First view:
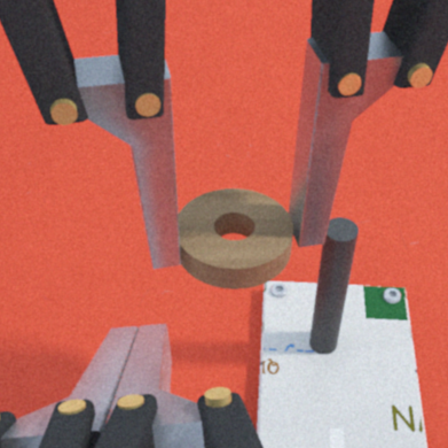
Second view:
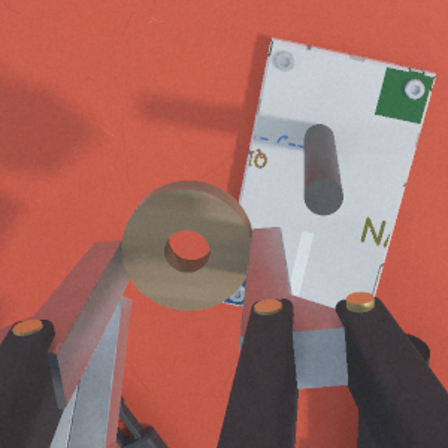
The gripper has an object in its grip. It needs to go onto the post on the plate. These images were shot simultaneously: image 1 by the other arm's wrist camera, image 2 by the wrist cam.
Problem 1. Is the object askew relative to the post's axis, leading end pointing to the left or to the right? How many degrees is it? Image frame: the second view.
1 deg left
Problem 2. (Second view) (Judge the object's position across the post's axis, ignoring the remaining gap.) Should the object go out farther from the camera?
No
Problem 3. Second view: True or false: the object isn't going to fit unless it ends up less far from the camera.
True
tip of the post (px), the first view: [341, 229]
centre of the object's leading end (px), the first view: [233, 247]
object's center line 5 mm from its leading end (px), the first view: [234, 233]
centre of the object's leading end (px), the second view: [191, 239]
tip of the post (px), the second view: [323, 197]
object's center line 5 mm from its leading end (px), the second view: [188, 247]
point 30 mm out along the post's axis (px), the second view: [327, 248]
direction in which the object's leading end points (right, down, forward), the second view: [-0.02, -0.28, 0.96]
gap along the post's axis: 0.0063 m
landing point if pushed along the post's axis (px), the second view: [195, 229]
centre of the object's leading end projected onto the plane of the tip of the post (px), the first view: [233, 264]
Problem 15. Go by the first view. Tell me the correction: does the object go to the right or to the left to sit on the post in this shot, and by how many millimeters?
To the right, 28.0 millimeters
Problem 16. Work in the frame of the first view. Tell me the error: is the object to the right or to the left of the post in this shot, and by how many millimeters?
To the left, 28.0 millimeters
